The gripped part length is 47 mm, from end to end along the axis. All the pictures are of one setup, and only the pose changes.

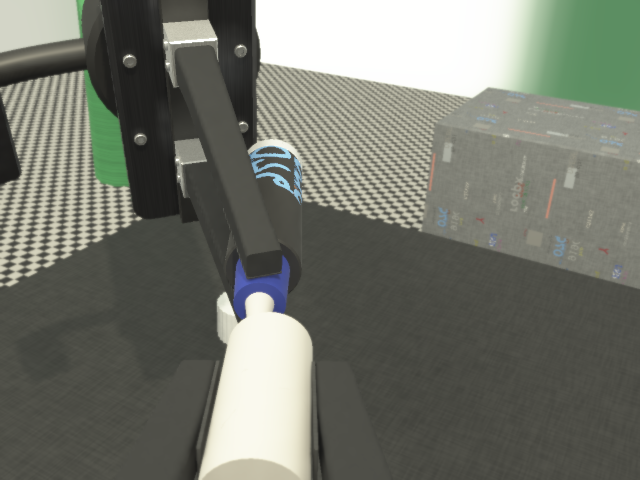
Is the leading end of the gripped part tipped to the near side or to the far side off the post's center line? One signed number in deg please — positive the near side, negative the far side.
-6

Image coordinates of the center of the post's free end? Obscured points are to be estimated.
(257, 330)

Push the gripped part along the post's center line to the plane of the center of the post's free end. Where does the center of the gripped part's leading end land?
(272, 320)

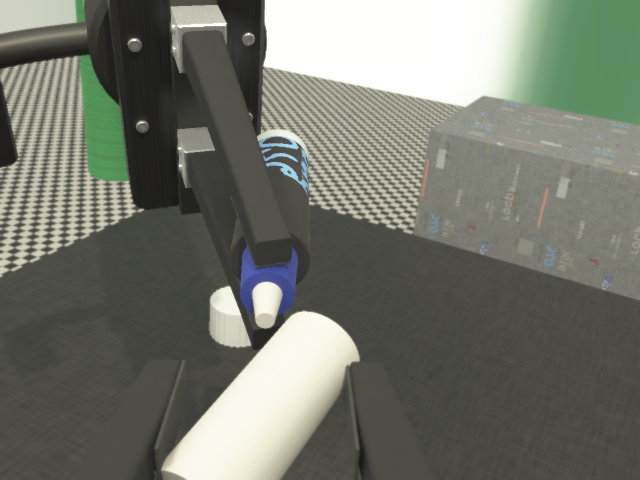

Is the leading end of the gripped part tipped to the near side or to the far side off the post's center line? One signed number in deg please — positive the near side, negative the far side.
9

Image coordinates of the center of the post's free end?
(265, 320)

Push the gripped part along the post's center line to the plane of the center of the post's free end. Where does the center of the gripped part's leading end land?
(321, 323)

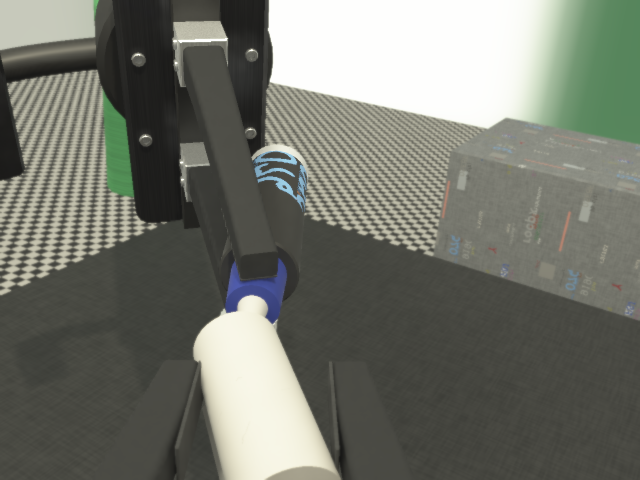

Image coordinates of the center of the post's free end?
(247, 334)

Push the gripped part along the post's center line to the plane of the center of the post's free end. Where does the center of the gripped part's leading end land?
(238, 334)

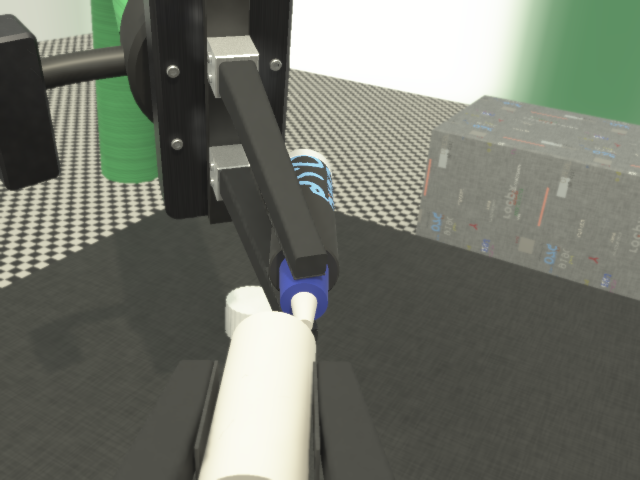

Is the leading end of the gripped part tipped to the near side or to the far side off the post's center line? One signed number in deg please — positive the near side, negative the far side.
-1

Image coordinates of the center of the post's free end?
(304, 326)

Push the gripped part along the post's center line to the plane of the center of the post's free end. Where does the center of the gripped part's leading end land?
(277, 284)

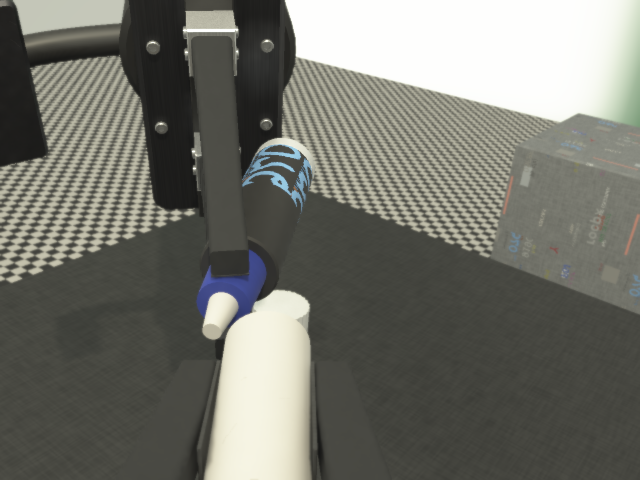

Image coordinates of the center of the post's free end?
(211, 331)

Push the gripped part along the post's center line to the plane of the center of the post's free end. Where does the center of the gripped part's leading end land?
(269, 340)

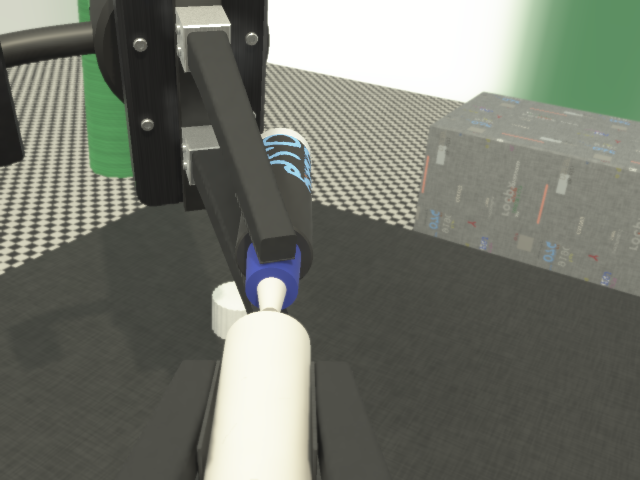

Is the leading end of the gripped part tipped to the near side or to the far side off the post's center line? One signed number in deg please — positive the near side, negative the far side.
0

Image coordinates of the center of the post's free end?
(269, 314)

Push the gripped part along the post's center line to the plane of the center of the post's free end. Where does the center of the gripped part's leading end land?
(269, 314)

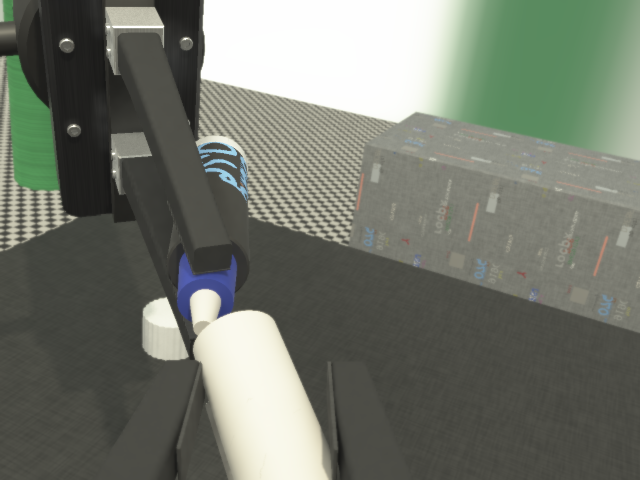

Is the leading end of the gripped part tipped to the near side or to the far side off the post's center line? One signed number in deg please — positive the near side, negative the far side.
15

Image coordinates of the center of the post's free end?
(203, 328)

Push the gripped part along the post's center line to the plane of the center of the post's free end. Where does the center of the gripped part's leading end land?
(235, 329)

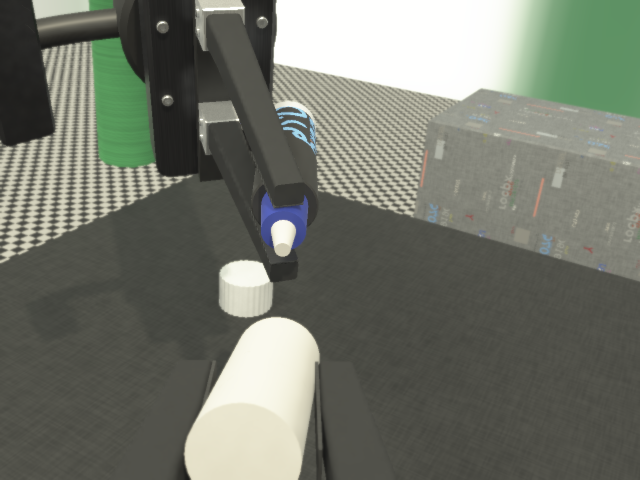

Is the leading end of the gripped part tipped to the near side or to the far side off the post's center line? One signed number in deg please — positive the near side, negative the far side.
-19

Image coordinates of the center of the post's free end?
(282, 249)

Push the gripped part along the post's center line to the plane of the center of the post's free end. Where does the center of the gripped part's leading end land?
(282, 256)
